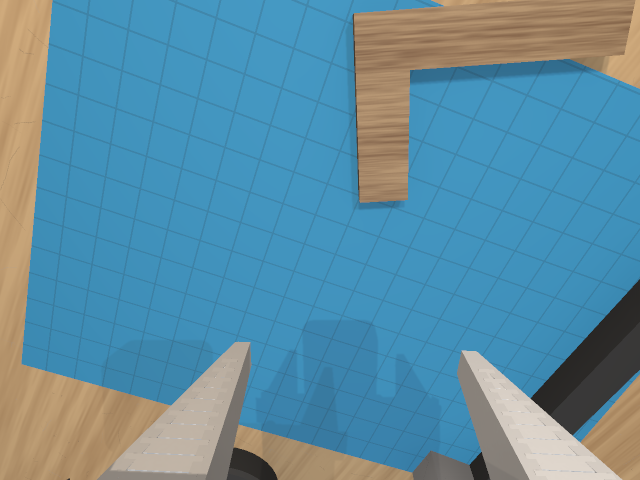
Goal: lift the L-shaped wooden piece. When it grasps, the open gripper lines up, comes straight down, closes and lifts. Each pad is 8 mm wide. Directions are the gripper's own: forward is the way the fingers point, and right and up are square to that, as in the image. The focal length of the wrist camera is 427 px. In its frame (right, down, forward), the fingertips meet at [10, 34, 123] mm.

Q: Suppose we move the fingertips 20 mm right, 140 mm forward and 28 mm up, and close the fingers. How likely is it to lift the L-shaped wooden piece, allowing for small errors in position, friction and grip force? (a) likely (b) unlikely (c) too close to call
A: c
